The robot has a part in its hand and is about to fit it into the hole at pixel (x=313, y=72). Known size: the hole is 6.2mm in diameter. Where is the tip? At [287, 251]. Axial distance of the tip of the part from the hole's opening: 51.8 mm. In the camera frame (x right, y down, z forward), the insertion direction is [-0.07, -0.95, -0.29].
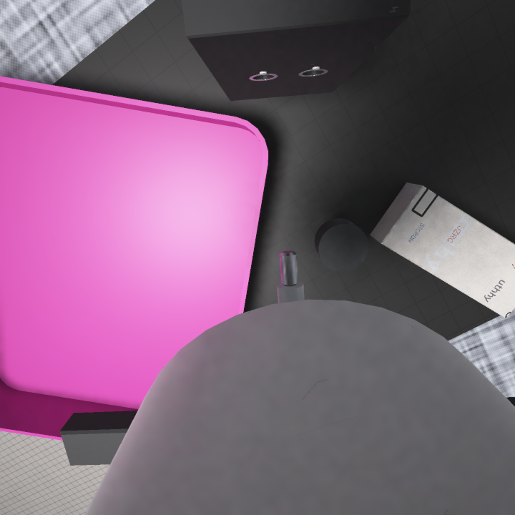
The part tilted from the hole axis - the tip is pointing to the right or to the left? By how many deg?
left, 2°
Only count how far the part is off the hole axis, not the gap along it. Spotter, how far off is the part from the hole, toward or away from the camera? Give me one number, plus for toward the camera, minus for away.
+7.2 mm
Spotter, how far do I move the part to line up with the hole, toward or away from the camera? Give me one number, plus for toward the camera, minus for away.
-7.2 mm
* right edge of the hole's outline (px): [324, 71]
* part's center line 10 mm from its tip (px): [289, 281]
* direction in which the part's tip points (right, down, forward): [-0.09, -0.97, -0.21]
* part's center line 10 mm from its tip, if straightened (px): [289, 281]
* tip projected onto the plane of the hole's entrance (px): [279, 70]
